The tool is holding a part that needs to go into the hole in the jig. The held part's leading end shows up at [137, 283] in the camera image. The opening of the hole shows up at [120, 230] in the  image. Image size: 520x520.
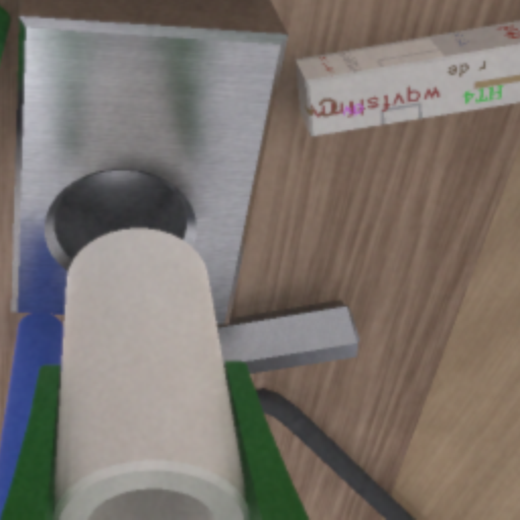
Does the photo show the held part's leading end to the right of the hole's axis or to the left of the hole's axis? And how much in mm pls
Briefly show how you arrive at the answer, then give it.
Leading end at [137, 283], hole at [120, 230]
Gap along the axis ≈ 11.8 mm
Pushed straight in, it lands at [135, 245]
Its miss has a component of 14.1 px to the right
Scale that way ≈ 4.34 px/mm
Offset = 14.1 / 4.34 = 3.2 mm
Answer: 3.2 mm right

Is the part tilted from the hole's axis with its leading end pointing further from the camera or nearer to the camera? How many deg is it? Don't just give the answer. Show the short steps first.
If it were straight, the part would be seen about 45° from end-on
It's seen about 45° from end-on
Its tail end leans 45 - 45 = 0°
Answer: 0 degrees

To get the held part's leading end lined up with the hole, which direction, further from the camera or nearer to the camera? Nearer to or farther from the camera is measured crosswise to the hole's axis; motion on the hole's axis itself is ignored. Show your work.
Leading end at [137, 283], hole at [120, 230]
Gap along the axis ≈ 11.8 mm
Pushed straight in, it lands at [135, 245]
Its miss has a component of 15.2 px further from the camera
Scale that way ≈ 3.37 px/mm
Offset = 15.2 / 3.37 = 4.5 mm
Answer: nearer

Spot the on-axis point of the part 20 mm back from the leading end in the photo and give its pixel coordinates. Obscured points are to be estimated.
[141, 361]

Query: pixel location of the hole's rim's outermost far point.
[122, 281]

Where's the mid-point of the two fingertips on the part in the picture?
[142, 373]

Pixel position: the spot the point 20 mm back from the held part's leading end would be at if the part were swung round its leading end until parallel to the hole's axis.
[141, 361]
